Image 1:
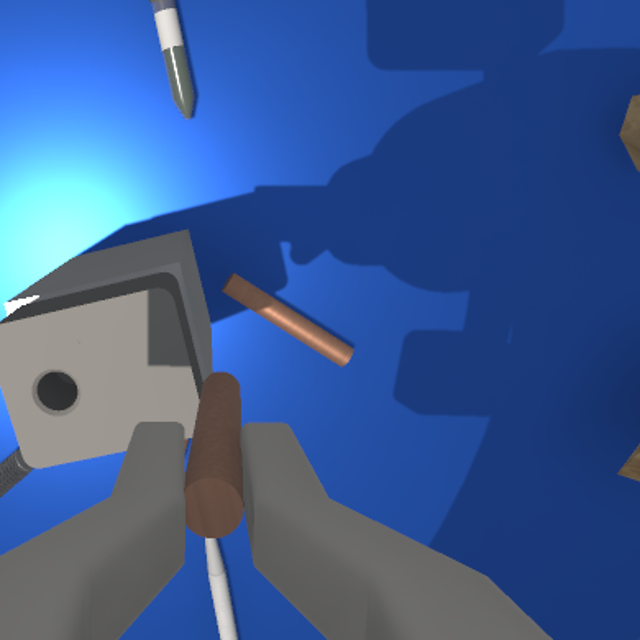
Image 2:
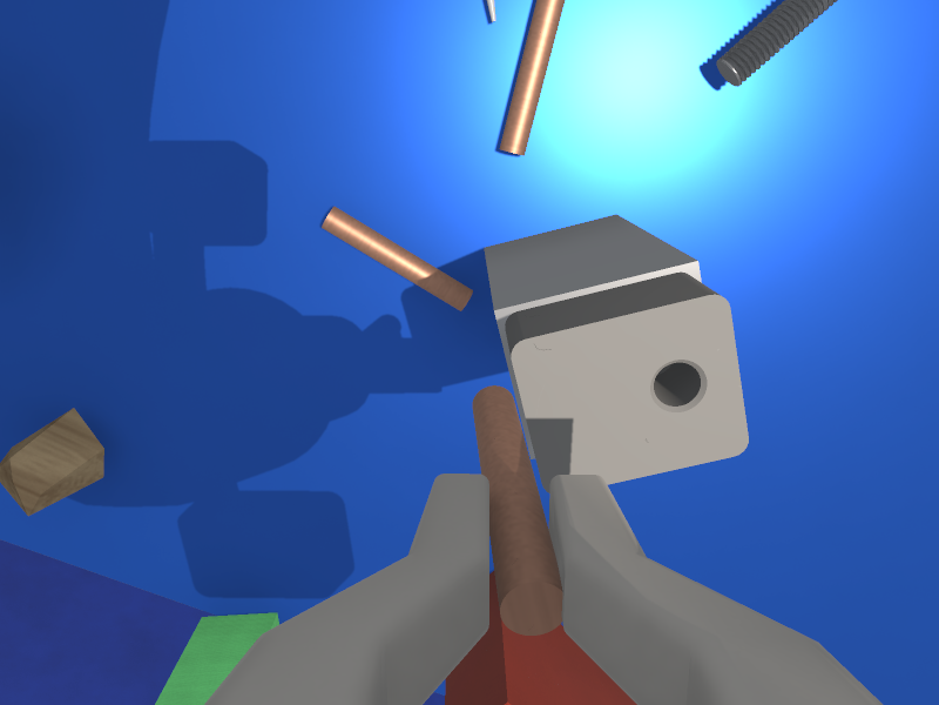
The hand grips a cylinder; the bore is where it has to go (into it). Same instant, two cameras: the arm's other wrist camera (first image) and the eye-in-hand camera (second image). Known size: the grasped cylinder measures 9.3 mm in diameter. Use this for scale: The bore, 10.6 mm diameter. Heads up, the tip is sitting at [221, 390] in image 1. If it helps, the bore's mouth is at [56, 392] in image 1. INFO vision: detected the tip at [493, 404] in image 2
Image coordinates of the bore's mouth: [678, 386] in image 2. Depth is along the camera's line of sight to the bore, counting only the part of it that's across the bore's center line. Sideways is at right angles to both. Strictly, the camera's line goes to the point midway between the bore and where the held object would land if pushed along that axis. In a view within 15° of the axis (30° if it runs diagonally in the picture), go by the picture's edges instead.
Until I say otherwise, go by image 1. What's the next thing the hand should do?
Swing the cylinder's tail end 4 degrees right and 3 degrees away from the camera, pivoting on its tip. Move the cylinder 38.8 mm left and 14.5 mm away from the camera. Then slide it straight in.
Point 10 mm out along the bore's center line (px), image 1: [46, 407]
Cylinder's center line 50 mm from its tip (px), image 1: [213, 478]
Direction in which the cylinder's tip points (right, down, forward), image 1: [0.12, -0.13, 0.98]
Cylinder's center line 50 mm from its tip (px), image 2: [523, 557]
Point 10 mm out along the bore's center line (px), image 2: [693, 404]
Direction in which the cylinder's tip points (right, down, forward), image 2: [-0.05, -0.36, 0.93]
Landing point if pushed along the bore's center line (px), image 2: [492, 399]
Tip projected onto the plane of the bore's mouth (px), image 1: [220, 385]
